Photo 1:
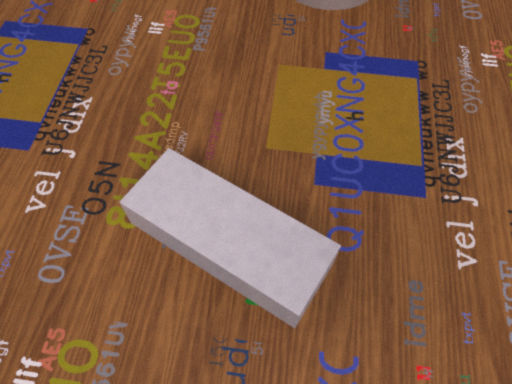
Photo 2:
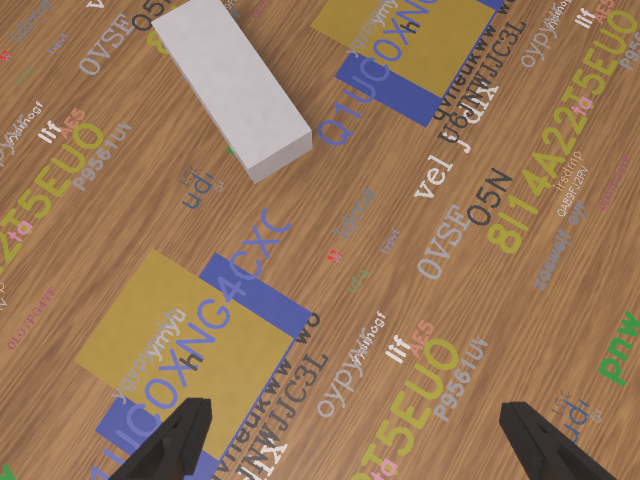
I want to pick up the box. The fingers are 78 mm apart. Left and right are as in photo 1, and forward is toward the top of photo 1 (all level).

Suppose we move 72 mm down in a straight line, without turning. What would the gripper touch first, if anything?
Nothing
